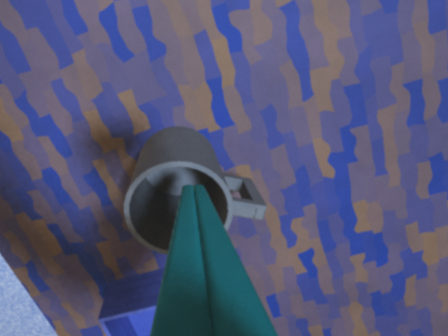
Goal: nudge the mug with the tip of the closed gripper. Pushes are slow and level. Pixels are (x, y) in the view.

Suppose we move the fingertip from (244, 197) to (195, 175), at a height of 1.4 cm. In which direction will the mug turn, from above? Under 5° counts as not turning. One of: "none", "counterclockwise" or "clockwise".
none
